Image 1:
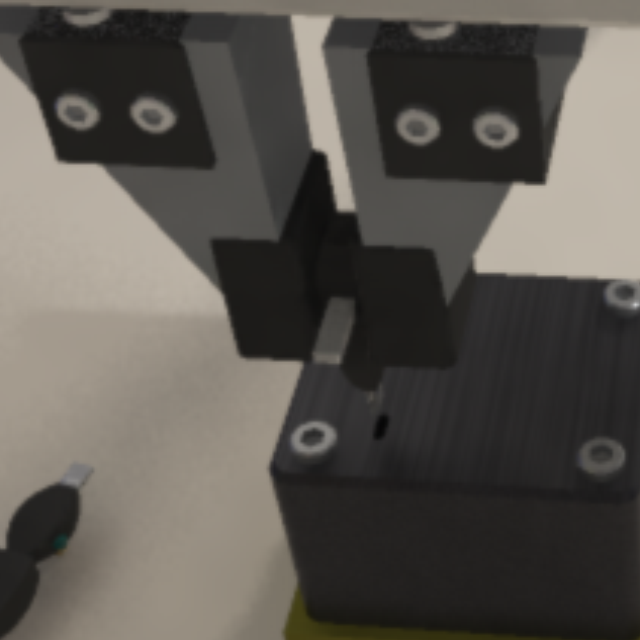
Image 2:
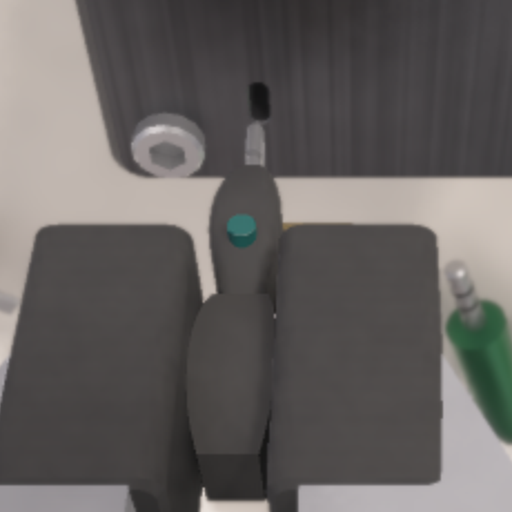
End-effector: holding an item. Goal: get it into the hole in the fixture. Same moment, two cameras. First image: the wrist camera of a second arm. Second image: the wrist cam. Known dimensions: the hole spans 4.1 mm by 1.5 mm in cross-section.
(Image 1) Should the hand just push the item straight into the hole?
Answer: Yes. It's lined up and straight, so push it straight in.
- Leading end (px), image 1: x=376, y=404
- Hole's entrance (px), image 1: x=380, y=426
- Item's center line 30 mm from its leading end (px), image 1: x=344, y=233
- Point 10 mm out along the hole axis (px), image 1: x=371, y=374
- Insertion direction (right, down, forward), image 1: [0.02, 0.76, 0.65]
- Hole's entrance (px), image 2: x=259, y=103
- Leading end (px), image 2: x=256, y=140
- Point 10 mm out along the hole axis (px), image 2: x=252, y=192
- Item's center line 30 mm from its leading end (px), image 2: x=232, y=465
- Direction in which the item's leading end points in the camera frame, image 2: [0.00, -0.82, 0.58]
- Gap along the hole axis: 4 mm
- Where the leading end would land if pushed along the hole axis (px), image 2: x=259, y=103
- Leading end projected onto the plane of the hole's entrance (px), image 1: x=380, y=426
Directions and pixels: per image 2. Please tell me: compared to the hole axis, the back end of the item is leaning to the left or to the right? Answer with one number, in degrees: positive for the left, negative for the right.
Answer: 0.0
